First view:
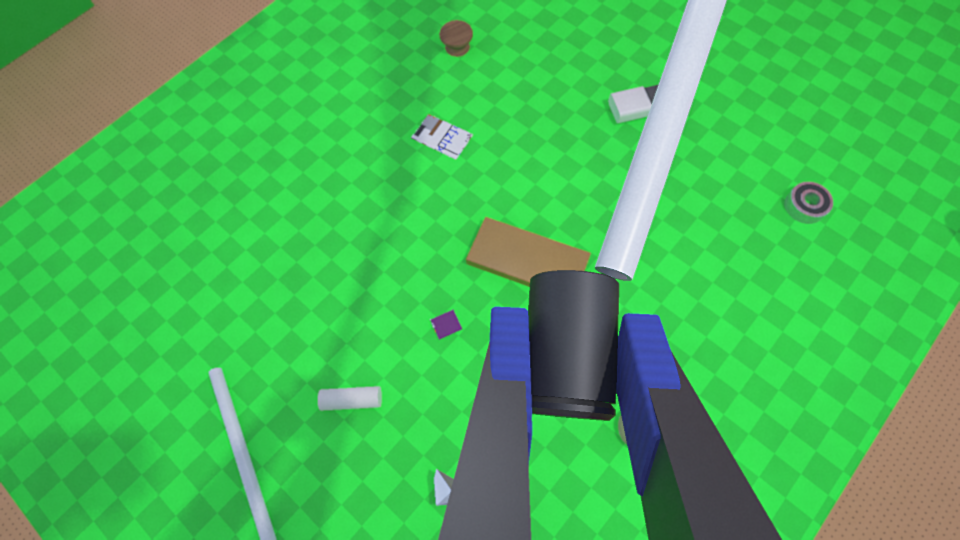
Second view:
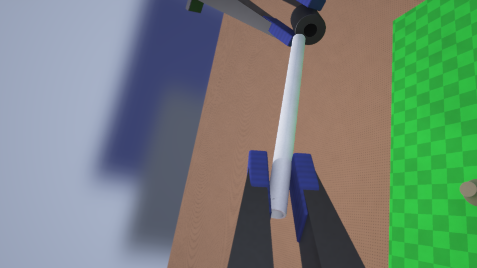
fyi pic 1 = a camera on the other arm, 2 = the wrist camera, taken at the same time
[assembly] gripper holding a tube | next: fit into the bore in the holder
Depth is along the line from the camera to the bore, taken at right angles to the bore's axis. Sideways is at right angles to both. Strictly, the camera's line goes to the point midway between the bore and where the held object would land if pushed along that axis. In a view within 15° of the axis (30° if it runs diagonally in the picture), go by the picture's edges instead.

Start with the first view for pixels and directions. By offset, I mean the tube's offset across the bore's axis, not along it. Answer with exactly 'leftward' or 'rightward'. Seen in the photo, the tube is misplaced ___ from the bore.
rightward

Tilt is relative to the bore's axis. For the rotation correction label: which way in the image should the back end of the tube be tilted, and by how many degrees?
Left, 16.2°

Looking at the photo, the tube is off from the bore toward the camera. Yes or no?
Yes

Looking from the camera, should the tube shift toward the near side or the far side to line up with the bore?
Far side

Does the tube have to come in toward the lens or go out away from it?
out
